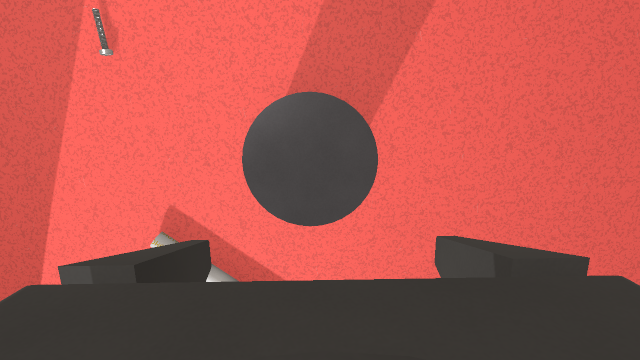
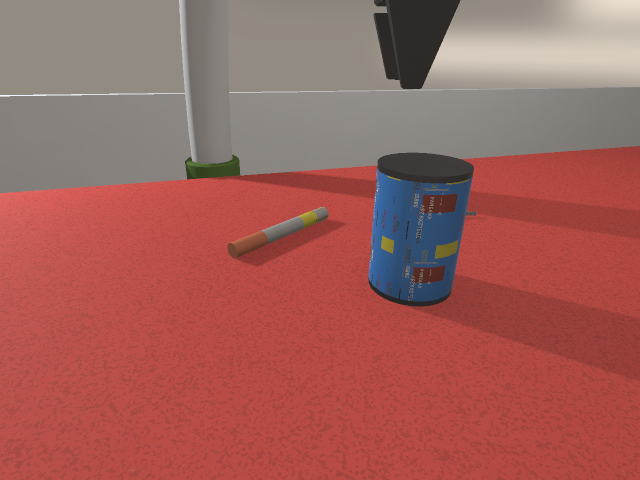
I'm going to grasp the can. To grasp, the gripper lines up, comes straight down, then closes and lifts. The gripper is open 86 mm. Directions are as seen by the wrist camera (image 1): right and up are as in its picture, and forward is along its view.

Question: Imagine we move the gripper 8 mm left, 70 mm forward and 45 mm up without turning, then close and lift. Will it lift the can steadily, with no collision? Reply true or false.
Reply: true
